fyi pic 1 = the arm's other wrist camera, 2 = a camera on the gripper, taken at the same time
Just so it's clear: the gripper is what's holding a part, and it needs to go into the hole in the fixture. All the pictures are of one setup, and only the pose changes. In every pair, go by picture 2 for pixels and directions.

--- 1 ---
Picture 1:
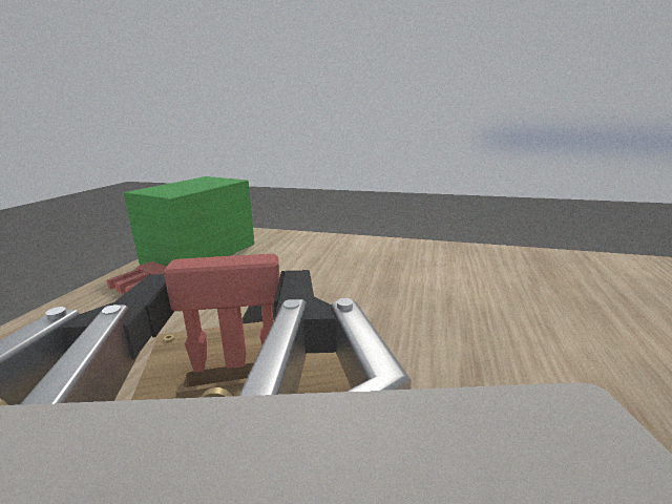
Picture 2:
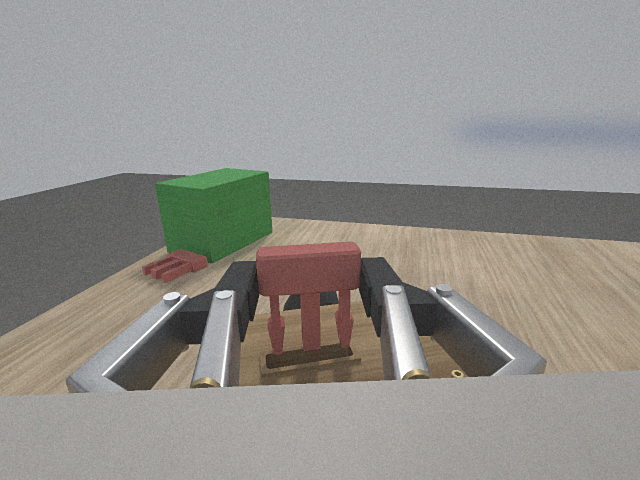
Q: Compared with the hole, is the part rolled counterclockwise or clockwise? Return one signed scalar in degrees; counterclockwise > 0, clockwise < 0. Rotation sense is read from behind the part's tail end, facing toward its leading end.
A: -4.6

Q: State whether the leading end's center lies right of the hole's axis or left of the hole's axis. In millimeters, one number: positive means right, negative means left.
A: 0.8

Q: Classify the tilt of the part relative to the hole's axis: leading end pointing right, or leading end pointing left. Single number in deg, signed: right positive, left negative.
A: 0.0

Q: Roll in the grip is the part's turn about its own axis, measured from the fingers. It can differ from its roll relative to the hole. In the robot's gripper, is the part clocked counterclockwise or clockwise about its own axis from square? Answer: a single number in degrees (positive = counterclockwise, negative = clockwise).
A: 5.4

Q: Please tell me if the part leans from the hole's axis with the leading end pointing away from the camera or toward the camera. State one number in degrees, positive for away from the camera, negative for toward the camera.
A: 0.0

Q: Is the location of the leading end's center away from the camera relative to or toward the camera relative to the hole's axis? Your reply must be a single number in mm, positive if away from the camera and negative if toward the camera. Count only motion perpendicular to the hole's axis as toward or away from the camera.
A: 3.7

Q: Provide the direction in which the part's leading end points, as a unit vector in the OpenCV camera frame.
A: [0.01, 0.93, 0.36]

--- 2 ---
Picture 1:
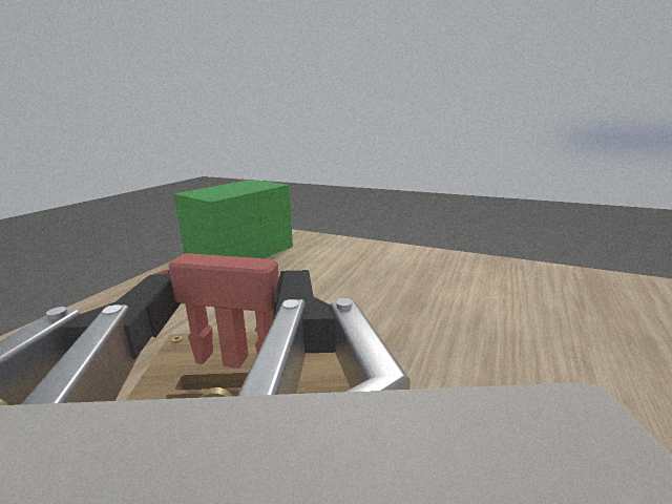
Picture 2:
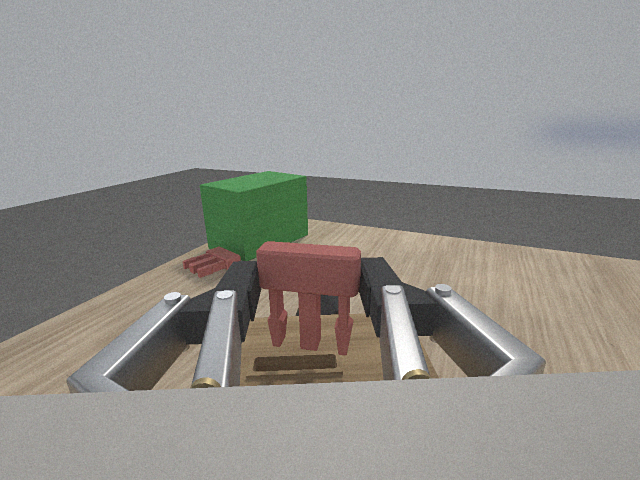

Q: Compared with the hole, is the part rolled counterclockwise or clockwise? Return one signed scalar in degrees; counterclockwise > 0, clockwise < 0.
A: -14.3

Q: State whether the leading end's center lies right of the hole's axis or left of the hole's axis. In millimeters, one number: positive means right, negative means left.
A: 6.6

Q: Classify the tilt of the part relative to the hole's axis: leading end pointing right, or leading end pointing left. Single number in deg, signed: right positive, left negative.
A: -0.2

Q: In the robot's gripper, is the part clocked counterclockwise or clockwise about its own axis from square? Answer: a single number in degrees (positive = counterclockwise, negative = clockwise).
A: -14.3

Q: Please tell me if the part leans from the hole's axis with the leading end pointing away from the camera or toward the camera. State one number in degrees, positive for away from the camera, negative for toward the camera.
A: 0.0

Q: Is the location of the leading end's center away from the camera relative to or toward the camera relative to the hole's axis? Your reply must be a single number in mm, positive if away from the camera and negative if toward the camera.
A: -0.7

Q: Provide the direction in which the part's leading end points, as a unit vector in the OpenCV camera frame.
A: [0.01, 0.93, 0.36]

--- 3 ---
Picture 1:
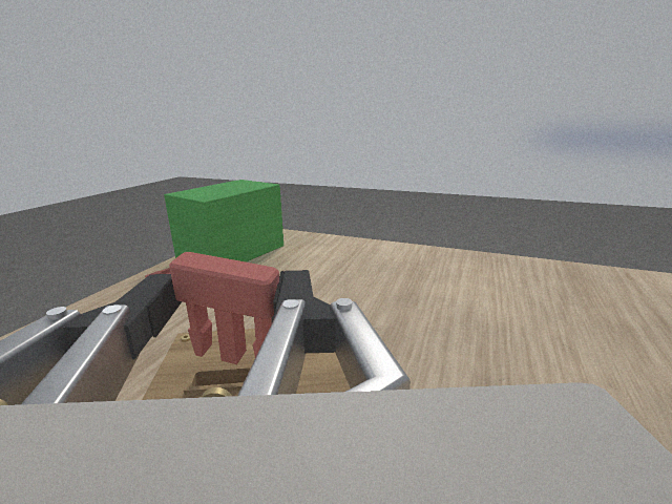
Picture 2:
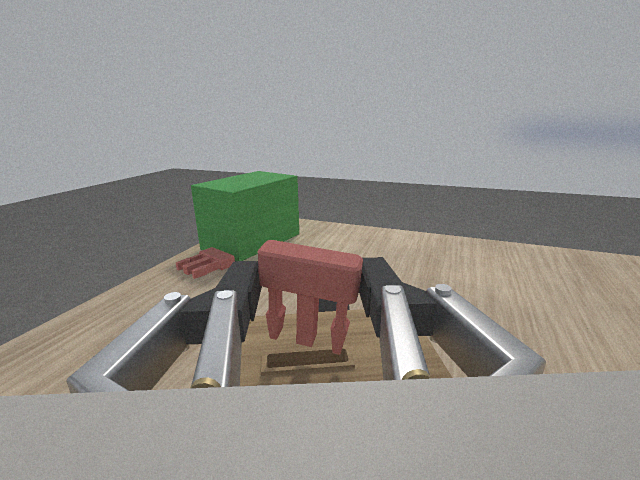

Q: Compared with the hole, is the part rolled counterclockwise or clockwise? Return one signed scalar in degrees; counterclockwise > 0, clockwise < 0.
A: -20.0

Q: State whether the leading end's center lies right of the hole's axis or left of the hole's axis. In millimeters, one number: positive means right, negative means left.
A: -0.1

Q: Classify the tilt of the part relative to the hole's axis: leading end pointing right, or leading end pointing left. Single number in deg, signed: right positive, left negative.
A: -3.1

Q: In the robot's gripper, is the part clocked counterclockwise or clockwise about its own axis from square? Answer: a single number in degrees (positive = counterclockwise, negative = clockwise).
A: -17.0

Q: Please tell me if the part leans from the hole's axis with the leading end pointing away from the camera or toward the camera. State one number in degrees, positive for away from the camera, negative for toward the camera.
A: 7.7

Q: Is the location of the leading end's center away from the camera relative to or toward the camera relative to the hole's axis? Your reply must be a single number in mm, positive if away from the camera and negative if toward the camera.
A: 0.0

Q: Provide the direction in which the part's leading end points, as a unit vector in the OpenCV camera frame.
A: [-0.05, 0.88, 0.48]

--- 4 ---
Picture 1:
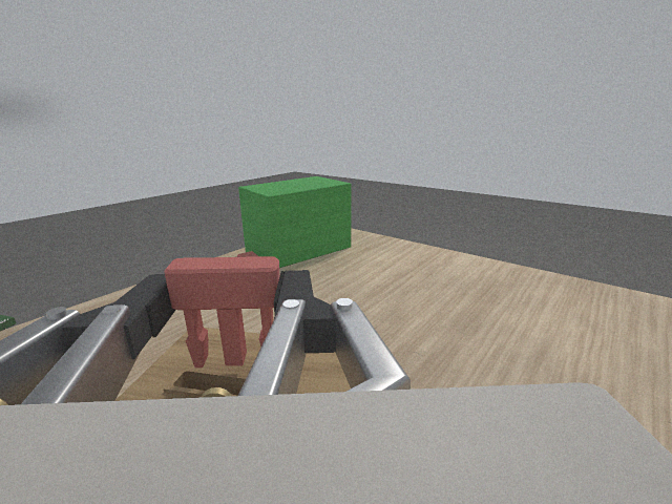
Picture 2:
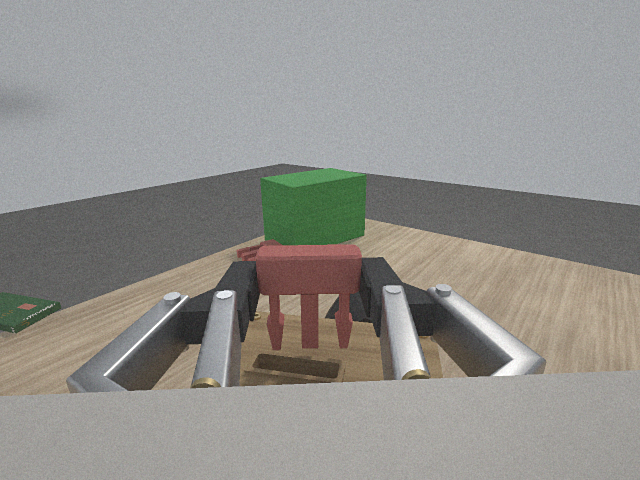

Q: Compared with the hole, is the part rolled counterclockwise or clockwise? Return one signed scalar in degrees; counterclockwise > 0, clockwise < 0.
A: 13.8

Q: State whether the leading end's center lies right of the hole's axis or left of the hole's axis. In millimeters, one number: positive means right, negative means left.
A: 6.0

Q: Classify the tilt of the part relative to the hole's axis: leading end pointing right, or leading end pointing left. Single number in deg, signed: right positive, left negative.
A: -0.6

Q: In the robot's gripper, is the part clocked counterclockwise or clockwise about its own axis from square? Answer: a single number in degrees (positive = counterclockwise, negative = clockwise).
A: 0.0

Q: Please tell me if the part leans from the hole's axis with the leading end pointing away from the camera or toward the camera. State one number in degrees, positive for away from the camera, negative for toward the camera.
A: 3.3

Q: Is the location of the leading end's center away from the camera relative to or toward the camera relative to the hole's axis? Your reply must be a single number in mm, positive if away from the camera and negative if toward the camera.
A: 6.0

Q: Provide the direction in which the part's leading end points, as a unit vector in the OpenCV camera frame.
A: [0.00, 0.91, 0.41]

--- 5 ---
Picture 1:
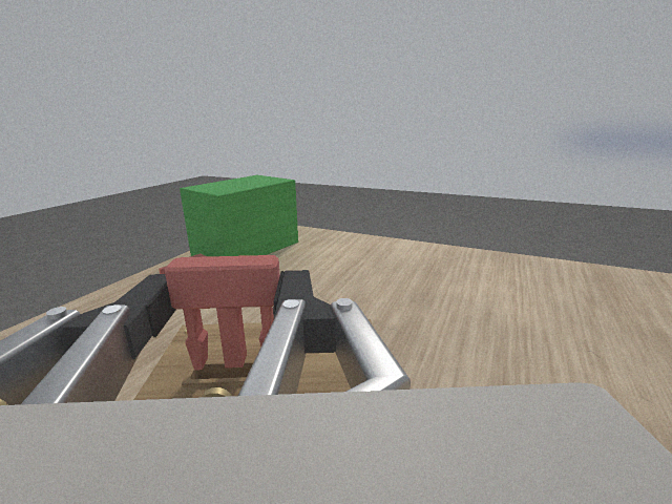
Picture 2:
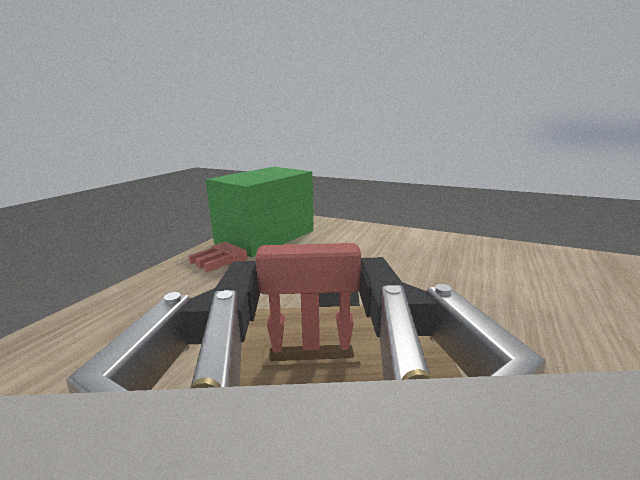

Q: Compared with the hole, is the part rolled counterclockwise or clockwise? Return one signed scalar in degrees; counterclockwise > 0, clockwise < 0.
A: 0.0

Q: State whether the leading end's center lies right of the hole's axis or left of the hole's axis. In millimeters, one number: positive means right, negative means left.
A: 0.0

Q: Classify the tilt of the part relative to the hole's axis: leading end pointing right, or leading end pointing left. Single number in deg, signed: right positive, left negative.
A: 0.0

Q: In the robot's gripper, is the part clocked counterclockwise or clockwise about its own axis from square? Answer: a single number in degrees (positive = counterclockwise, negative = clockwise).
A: 0.0

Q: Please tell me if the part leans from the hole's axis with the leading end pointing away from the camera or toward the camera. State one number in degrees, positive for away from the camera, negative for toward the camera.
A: 0.0

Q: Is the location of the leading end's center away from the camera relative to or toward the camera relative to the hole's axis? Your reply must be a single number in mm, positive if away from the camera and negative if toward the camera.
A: 0.0

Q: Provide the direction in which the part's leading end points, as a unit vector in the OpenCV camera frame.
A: [0.01, 0.93, 0.36]

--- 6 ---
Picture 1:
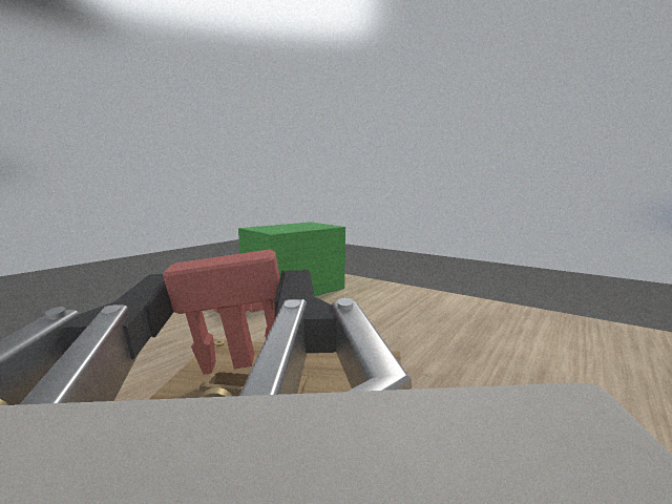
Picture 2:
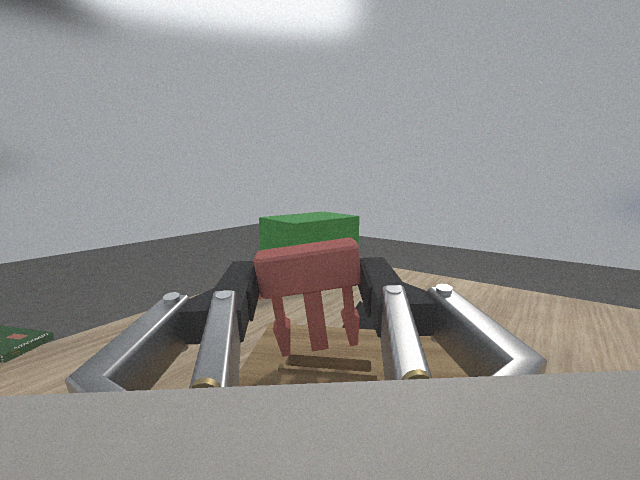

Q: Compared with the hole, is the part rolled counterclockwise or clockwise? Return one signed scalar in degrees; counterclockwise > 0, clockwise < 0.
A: 11.8

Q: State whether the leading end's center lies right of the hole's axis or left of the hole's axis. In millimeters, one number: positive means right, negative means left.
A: -3.6

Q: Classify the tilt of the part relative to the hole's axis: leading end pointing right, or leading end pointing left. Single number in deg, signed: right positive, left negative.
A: 7.4

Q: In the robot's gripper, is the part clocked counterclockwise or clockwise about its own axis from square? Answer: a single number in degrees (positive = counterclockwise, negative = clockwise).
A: 2.5

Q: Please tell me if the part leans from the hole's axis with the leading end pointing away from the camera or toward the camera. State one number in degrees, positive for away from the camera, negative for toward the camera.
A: 8.7

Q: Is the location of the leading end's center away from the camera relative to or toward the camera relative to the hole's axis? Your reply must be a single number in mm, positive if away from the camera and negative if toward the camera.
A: 0.5

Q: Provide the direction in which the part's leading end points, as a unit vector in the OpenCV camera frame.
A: [0.12, 0.94, 0.33]
